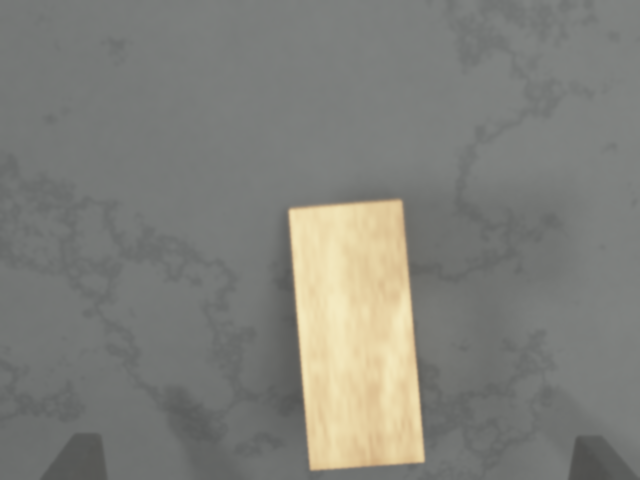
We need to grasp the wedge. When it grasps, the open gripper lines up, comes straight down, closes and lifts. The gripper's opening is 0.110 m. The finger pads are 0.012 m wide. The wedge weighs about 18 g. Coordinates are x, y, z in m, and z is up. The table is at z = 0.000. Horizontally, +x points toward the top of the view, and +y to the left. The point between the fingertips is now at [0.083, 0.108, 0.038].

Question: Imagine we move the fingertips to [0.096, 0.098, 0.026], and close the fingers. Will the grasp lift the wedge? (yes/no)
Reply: no

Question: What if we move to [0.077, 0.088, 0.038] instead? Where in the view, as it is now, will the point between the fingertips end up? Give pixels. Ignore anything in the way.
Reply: [418, 479]

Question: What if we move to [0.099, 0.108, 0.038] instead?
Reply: [339, 399]
